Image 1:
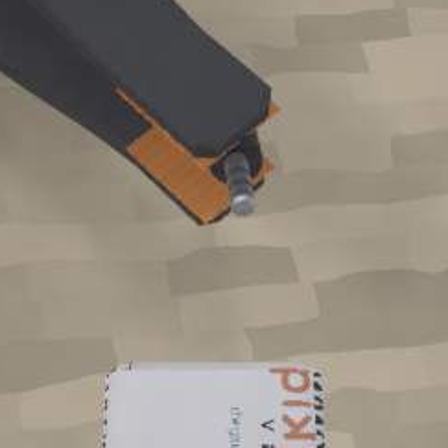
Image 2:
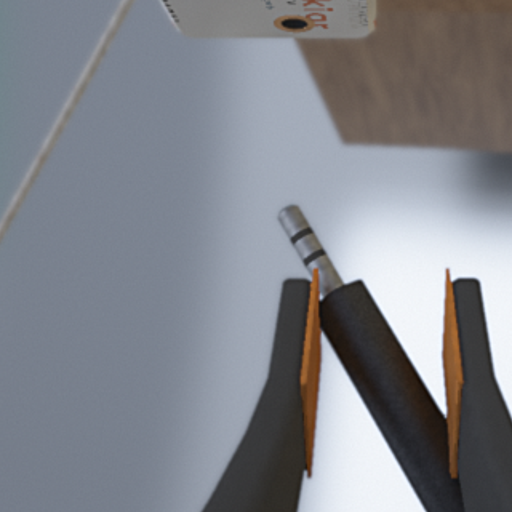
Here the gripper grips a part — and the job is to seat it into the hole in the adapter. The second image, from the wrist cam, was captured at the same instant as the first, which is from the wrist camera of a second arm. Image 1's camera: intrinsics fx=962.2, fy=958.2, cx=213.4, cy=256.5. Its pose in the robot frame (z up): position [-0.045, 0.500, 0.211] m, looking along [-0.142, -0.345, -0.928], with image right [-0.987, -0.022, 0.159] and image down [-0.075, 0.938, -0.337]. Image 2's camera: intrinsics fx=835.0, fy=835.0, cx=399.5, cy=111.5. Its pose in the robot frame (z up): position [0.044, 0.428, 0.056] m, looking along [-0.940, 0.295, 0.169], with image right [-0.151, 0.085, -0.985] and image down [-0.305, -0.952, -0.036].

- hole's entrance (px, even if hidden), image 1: (255, 409)
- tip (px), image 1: (243, 207)
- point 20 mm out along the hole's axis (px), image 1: (252, 265)
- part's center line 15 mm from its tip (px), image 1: (235, 158)
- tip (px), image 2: (286, 209)
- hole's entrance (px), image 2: (294, 23)
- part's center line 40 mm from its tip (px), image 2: (442, 475)
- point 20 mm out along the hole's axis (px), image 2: (289, 151)
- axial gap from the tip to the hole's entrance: 29 mm
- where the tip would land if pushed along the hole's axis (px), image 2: (293, 20)
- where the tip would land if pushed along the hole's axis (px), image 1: (246, 409)
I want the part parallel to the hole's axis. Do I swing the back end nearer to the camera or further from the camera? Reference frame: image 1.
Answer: nearer
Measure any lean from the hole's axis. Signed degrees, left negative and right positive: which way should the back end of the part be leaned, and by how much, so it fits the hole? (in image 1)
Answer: +4.6°
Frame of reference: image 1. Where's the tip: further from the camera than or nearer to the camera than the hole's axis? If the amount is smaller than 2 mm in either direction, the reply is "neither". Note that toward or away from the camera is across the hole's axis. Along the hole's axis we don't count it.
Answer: neither
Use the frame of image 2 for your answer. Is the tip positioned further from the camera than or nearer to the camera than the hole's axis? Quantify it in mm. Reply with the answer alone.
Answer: nearer, 1 mm
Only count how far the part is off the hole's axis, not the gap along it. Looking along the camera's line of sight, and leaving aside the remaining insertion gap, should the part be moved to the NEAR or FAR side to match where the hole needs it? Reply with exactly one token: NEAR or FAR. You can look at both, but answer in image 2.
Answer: FAR
